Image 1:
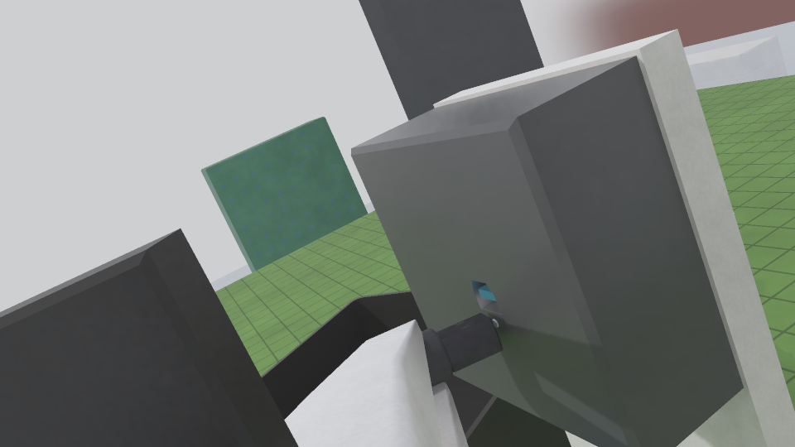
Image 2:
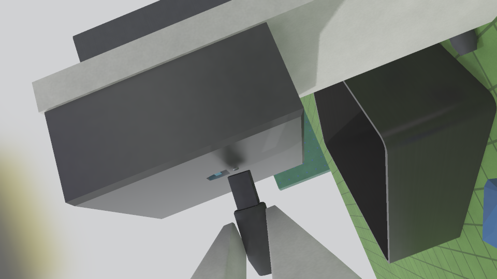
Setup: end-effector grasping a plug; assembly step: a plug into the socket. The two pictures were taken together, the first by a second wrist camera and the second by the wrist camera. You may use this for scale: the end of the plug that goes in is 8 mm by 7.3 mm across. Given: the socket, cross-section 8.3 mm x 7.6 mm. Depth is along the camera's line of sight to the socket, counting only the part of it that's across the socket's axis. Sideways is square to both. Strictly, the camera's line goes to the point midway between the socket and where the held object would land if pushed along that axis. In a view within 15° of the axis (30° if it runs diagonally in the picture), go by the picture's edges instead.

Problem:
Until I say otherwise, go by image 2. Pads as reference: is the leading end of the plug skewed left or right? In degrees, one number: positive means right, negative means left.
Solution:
5.1

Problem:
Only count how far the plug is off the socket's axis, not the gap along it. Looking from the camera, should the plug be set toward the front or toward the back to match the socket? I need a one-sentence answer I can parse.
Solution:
It should be set toward the back.

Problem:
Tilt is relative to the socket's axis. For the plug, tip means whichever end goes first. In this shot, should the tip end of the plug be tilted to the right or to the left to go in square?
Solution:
It should be tilted to the left.

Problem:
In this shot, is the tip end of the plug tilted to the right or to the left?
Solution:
It's tilted to the right.

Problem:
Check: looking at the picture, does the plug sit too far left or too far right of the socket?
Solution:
Too far right

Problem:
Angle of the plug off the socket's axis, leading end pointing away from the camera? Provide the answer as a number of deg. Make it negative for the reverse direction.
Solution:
-12.7

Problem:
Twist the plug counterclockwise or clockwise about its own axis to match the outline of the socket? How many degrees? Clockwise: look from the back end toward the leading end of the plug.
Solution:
2.8° clockwise

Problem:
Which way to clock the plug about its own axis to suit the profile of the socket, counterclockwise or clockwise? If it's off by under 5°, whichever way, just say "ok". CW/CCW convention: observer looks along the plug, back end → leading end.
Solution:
ok
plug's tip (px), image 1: [491, 330]
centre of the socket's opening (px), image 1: [484, 297]
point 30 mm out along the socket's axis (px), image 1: [370, 369]
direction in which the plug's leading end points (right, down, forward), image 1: [0.91, -0.37, 0.18]
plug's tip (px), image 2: [238, 173]
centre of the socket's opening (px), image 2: [218, 175]
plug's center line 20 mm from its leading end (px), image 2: [256, 229]
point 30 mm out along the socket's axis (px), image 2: [247, 259]
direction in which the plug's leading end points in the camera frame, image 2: [-0.30, -0.95, 0.06]
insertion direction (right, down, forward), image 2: [-0.35, -0.90, 0.27]
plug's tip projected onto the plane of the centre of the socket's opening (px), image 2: [236, 167]
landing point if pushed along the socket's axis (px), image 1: [498, 325]

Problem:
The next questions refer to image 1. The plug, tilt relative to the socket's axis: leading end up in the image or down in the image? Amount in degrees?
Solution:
8.8° down

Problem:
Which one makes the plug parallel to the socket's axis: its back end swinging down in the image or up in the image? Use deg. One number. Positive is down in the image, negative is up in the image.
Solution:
8.8
